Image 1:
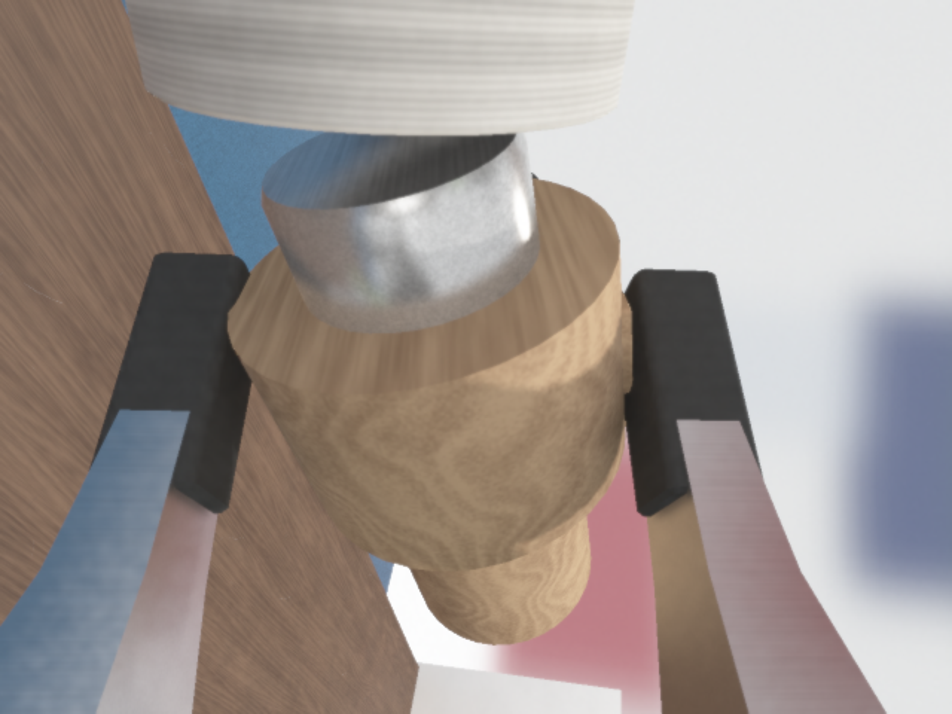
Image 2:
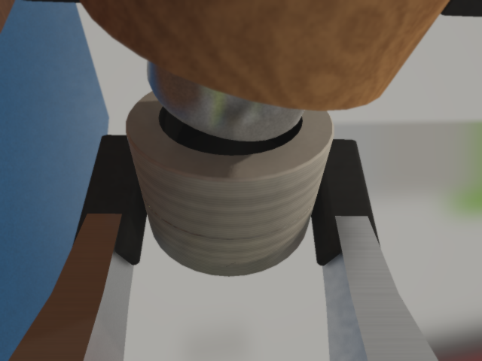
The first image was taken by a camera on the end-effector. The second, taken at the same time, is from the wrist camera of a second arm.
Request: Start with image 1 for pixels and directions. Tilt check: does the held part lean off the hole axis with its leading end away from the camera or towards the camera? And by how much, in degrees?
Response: towards, 6 degrees
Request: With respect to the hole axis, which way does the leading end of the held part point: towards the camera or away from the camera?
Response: towards
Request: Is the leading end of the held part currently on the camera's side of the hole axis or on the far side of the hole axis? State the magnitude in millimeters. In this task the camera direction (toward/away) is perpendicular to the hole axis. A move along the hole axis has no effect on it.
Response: far side, 2.8 mm
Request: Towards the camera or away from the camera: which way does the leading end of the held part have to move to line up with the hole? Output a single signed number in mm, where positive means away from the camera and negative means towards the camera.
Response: -2.8
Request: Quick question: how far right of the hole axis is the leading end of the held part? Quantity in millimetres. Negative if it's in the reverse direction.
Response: -0.5
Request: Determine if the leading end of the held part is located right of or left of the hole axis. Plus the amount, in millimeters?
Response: left, 0.5 mm
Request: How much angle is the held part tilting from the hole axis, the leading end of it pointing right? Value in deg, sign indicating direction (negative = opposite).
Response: -14
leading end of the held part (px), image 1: (389, 148)
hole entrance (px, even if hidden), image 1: (393, 88)
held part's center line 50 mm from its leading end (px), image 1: (482, 485)
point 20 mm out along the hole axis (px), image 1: (397, 302)
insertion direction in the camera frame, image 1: [0.05, -0.85, -0.53]
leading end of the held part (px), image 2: (227, 90)
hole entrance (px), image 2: (231, 113)
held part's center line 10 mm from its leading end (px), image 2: (244, 29)
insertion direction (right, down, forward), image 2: [-0.03, 0.75, 0.66]
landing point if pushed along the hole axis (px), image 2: (227, 120)
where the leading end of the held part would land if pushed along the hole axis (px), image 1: (387, 83)
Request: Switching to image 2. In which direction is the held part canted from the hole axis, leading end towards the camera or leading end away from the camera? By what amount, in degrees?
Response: away, 7 degrees
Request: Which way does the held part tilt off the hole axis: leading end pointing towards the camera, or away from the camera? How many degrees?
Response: away, 7 degrees
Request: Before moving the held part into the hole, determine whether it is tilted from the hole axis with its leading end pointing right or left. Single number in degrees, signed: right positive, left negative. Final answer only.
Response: -14
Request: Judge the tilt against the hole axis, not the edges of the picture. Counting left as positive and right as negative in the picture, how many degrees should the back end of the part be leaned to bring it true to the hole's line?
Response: 14°
